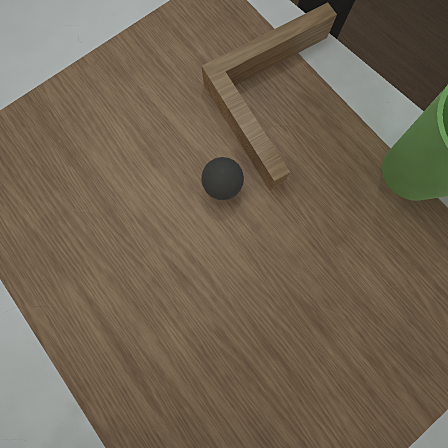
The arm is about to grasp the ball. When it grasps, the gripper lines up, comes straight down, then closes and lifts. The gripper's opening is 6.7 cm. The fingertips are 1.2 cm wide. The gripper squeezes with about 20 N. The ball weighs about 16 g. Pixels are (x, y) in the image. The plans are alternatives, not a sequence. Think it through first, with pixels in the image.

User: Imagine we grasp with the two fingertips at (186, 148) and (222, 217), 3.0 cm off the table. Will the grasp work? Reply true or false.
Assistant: Way in: clear.
The fingers overlap it by 0.4 cm from their tips.
They meet a corner or a slope.
That's too steep for friction to hold.
Answer: false

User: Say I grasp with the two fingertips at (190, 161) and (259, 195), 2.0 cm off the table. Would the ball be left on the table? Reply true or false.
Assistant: Way in: clear.
The fingers overlap it by 1.7 cm from their tips.
Width at the pads: 3.5 cm
Once gripped, the pads press on it about 10° from head-on.
Weight: about 16 g
Center of mass: (222, 178), 0.1 cm horizontally from the middle of where it's gripped
The pads can hold that.
Answer: false
